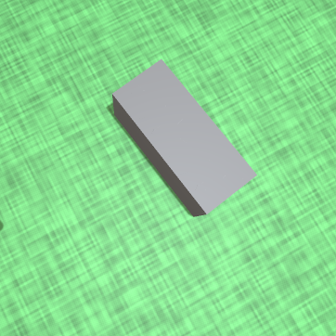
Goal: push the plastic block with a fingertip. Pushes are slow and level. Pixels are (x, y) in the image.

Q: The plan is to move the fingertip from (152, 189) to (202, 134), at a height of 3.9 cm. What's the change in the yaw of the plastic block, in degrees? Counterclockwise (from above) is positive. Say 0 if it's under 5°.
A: 33
